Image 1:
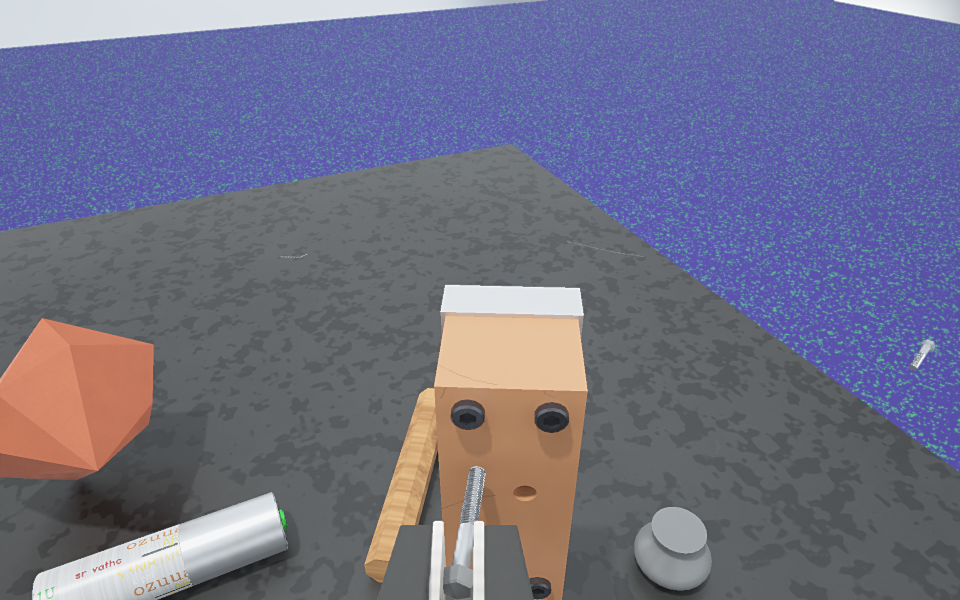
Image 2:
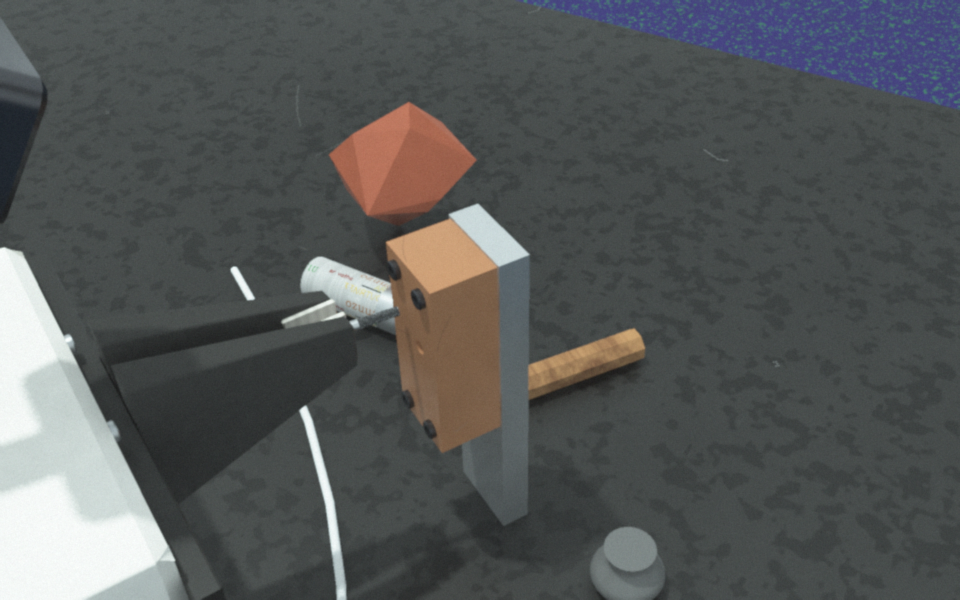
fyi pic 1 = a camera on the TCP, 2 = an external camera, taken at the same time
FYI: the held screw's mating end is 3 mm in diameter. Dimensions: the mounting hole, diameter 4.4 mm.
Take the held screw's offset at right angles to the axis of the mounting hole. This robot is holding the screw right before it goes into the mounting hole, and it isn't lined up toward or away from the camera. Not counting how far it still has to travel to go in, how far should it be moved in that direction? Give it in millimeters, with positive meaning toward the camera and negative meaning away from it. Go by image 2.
+0.9 mm
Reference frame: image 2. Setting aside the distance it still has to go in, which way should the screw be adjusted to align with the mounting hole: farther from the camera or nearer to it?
Nearer
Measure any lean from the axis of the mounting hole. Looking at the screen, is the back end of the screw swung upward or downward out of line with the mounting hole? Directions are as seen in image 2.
upward
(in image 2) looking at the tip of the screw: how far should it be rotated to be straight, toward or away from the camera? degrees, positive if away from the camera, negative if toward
+3.5°
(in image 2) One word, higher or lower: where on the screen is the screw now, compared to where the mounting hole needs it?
higher
